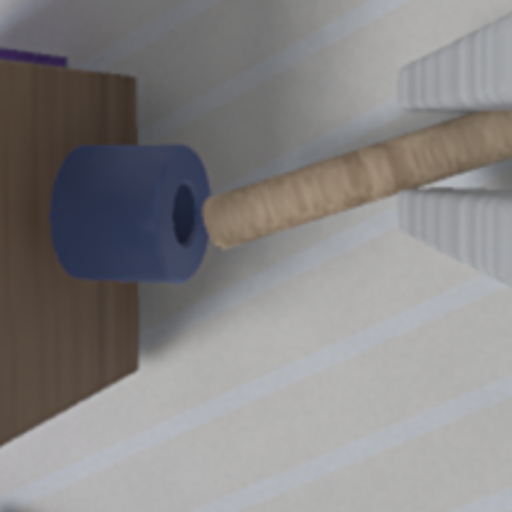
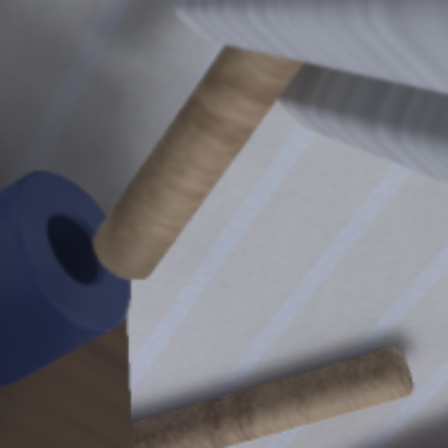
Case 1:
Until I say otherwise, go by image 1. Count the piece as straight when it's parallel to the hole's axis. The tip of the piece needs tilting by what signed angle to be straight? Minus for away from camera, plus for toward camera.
-10°
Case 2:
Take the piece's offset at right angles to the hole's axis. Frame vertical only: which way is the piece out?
Toward the bottom
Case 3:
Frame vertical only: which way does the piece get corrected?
Toward the top
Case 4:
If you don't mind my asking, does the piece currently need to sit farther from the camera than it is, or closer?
farther
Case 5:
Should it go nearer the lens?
No
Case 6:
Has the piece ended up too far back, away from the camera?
No
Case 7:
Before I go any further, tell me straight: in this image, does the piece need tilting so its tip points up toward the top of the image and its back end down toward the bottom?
Yes
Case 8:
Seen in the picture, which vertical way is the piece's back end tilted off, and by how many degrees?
Up, 19°
